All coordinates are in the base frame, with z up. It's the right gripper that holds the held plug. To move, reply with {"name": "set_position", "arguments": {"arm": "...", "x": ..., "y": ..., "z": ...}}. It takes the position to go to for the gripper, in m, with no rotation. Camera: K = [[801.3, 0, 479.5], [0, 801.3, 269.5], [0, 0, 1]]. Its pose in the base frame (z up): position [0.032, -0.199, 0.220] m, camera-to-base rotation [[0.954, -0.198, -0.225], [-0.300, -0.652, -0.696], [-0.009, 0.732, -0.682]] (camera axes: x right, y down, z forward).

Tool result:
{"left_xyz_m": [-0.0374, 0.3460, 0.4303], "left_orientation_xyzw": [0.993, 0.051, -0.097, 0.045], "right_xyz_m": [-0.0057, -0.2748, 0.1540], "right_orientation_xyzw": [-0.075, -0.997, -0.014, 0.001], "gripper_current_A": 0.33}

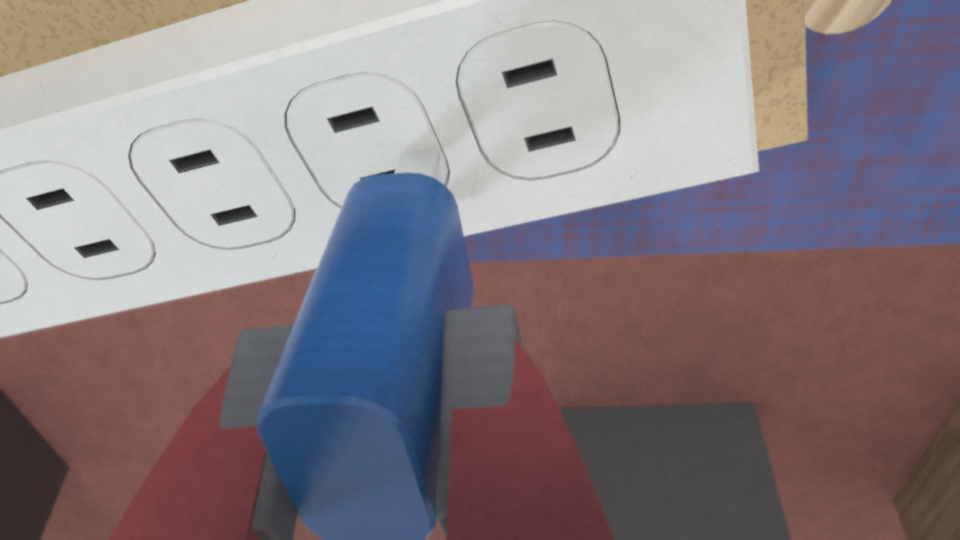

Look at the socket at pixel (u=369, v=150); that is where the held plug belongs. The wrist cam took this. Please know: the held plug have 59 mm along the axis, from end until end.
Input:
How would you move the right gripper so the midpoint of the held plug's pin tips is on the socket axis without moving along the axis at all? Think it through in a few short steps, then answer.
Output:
Now at [-0.0057, -0.2748, 0.1540]
Move by [-0.0070, 0.0091, 0.0000]
x: -0.0057 - 0.0070 = -0.0127
y: -0.2748 + 0.0091 = -0.2657
z: 0.1540 + 0.0000 = 0.1540
Answer: {"name": "set_position", "arguments": {"arm": "right", "x": -0.0127, "y": -0.2657, "z": 0.1540}}

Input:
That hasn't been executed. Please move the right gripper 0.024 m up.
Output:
{"name": "set_position", "arguments": {"arm": "right", "x": -0.0057, "y": -0.2748, "z": 0.1780}}
